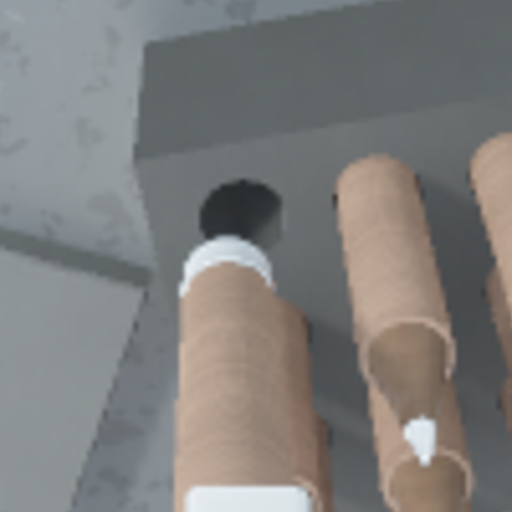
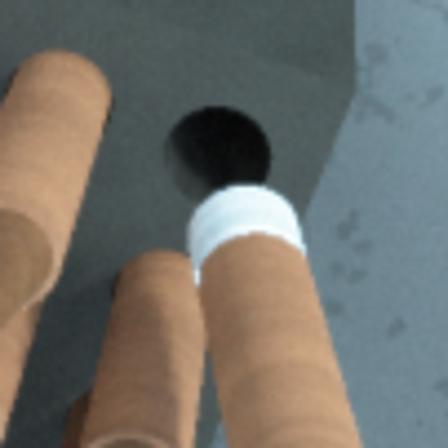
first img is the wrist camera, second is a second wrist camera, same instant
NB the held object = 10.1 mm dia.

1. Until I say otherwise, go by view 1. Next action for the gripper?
Swing the held object's back end 11° farther from the camera, pivoting on its leading end. Shift the held object 2.0 mm right and 2.6 mm farther from the camera. Then slide it straight in.
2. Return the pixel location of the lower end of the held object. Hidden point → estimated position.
[227, 278]
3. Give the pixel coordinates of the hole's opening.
[243, 219]
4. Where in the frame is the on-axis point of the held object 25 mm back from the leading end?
[230, 358]
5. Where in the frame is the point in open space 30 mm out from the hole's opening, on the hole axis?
[247, 348]
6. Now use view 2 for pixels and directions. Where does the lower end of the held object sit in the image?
[241, 229]
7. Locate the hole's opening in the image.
[217, 156]
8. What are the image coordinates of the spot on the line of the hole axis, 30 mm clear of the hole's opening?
[198, 284]
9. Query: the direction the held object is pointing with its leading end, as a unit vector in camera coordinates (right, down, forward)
[-0.14, -0.59, 0.79]
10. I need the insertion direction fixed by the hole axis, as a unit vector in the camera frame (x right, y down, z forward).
[0.02, -0.51, 0.86]
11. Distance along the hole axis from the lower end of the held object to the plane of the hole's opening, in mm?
19.0 mm
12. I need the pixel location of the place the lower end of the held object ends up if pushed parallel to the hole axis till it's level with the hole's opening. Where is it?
[249, 153]
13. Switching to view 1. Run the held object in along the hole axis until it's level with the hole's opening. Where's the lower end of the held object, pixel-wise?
[226, 201]
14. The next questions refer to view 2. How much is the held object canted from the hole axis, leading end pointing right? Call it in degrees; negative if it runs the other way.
-10
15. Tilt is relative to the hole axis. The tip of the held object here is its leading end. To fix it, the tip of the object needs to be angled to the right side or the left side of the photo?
It needs to be angled to the right side.
